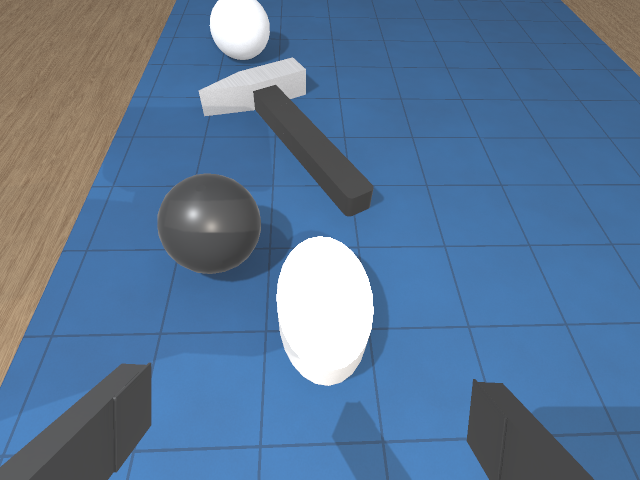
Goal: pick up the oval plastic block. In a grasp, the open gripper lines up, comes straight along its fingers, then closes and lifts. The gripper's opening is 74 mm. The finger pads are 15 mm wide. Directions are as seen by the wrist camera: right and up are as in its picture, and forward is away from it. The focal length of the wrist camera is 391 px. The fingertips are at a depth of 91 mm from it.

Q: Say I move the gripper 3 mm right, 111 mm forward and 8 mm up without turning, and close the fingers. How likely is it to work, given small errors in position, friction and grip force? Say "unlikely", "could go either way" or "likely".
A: could go either way

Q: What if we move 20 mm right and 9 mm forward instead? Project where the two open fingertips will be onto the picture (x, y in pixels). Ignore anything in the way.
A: (245, 379) and (532, 394)

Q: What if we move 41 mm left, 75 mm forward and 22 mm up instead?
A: (130, 273) and (304, 282)

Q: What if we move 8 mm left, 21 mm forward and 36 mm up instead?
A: (155, 240) and (414, 254)

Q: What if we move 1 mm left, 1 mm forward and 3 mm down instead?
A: (147, 404) and (461, 420)
